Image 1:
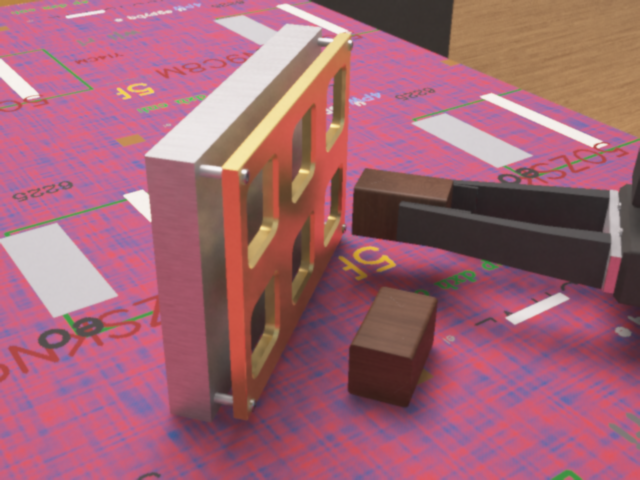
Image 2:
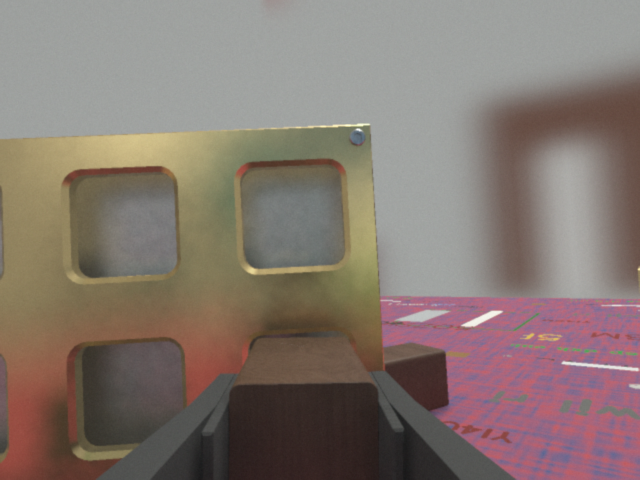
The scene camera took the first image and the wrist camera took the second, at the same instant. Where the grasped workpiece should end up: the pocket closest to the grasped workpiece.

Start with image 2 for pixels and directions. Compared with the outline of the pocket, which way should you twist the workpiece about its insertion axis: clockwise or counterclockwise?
Twist it counterclockwise.
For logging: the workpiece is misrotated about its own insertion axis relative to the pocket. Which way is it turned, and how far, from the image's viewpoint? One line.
clockwise 3 degrees
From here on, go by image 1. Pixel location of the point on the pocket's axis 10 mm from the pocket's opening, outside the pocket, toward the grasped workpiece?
[349, 206]
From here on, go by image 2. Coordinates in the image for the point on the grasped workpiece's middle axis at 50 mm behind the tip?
[304, 448]
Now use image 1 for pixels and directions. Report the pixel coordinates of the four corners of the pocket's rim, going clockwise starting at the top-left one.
[342, 162], [340, 217], [324, 247], [325, 190]
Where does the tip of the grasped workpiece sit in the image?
[358, 201]
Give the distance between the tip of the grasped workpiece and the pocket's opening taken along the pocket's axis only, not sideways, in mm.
15.6 mm
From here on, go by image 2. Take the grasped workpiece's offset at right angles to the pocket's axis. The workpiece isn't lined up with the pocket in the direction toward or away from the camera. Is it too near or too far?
Too near
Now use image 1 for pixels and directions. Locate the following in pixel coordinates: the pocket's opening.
[333, 204]
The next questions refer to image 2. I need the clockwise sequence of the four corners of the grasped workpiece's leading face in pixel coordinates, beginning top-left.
[254, 338], [349, 336], [350, 433], [253, 435]
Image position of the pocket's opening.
[301, 386]
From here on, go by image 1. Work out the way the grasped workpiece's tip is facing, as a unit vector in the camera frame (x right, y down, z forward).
[-0.96, -0.15, 0.23]
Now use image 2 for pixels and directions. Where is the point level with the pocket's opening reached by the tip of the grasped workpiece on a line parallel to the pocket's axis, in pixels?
[301, 373]
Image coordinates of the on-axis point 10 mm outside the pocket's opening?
[301, 394]
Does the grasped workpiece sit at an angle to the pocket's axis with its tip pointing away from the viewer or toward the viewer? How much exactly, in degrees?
0°
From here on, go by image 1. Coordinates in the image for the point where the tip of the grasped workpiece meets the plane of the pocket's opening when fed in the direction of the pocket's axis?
[334, 197]
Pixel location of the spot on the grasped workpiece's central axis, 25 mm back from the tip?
[398, 206]
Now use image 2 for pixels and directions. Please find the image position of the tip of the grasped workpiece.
[302, 385]
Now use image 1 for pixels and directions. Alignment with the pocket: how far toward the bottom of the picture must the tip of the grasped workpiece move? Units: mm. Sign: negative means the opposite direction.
4.3
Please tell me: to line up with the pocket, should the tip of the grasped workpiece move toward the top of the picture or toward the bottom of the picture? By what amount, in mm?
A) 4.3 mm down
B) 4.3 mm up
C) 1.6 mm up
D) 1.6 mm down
A
